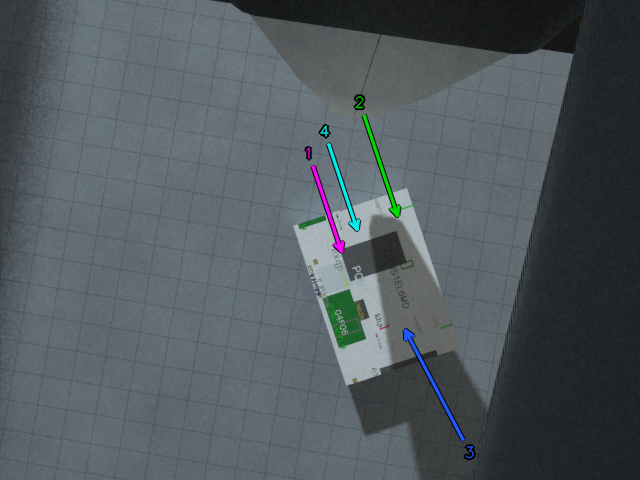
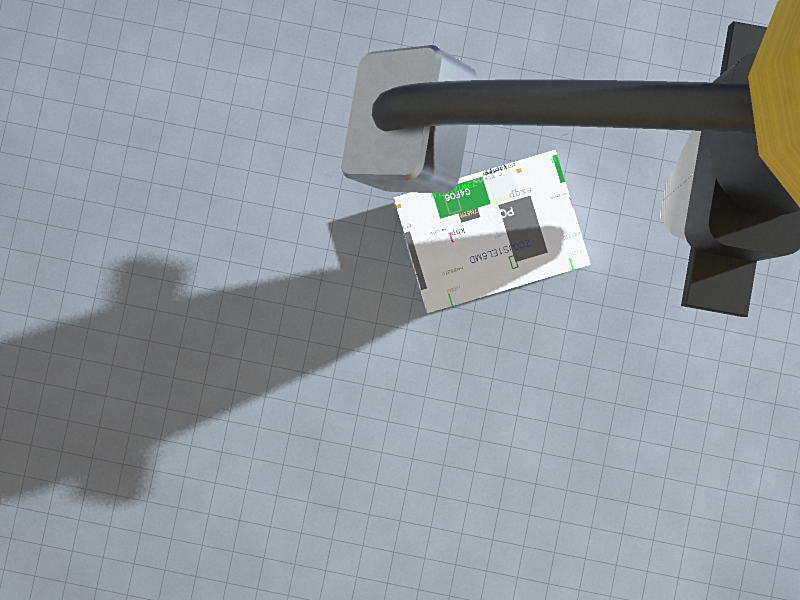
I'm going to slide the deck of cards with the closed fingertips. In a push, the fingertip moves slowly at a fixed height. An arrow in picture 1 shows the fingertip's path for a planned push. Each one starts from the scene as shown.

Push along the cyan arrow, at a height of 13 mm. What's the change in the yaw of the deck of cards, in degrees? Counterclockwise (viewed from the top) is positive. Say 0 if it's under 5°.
0

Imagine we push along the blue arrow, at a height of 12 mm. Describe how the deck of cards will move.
It slides along with almost no turn.
